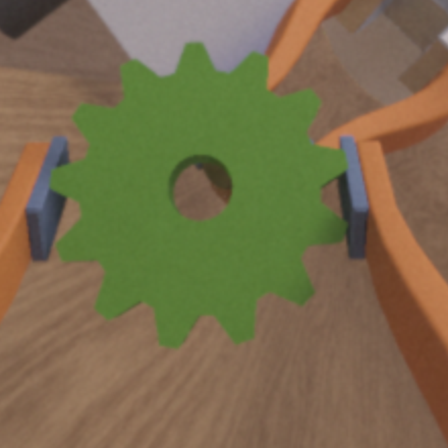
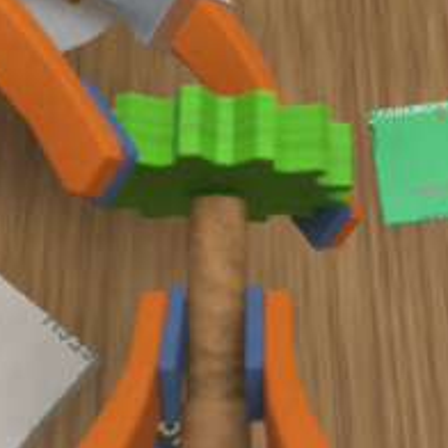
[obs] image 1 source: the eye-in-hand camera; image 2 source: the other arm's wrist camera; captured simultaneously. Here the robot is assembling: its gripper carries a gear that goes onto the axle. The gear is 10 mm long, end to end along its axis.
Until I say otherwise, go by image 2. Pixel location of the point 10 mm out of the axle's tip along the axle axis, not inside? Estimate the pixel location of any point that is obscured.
(218, 141)
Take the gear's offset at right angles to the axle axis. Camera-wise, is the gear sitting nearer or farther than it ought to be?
farther
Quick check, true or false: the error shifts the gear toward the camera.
False
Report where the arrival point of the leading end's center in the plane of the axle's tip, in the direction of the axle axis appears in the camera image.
(213, 214)
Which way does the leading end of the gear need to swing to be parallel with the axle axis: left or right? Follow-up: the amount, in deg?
right, 1 degree
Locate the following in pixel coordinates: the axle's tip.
(217, 203)
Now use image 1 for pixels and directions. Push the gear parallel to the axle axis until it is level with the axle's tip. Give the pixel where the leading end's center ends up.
(205, 194)
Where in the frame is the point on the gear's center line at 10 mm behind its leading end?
(200, 187)
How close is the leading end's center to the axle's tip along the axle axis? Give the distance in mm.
3 mm
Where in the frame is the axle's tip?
(229, 162)
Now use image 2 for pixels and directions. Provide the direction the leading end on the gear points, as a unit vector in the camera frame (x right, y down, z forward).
[-0.01, 0.96, -0.28]
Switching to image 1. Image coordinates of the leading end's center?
(204, 193)
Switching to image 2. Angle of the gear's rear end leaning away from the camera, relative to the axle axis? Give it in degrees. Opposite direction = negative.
-2
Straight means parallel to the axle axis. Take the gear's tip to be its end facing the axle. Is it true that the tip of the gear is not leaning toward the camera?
Yes
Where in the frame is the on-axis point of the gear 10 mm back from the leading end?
(215, 134)
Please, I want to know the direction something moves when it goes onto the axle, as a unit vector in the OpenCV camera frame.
[0.01, 0.95, -0.30]
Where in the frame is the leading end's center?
(213, 194)
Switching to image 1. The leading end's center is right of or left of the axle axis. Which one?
left
